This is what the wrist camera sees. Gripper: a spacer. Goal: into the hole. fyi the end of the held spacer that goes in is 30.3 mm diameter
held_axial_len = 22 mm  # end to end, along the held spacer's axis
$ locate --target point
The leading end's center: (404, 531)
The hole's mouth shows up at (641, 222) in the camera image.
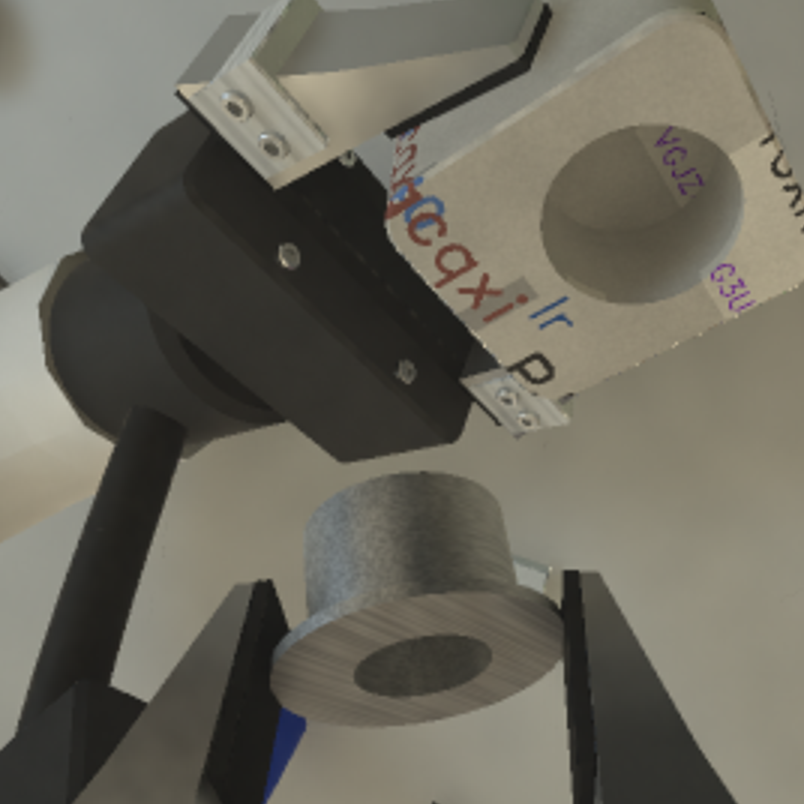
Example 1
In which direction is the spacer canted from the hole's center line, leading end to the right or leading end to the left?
left
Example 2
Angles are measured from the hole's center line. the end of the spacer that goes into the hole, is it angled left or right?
left
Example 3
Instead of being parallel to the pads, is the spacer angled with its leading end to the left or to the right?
left
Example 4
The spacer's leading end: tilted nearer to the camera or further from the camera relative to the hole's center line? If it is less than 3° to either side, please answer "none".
nearer
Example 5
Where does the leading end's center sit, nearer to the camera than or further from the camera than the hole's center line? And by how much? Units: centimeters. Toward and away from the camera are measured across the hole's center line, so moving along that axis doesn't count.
further, 3.25 cm
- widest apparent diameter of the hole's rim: 208 px
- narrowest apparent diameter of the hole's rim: 175 px
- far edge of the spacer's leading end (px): (415, 579)
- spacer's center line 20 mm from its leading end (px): (421, 651)
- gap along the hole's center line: 3.16 cm
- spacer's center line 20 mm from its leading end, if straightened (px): (395, 646)
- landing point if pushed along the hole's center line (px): (416, 391)
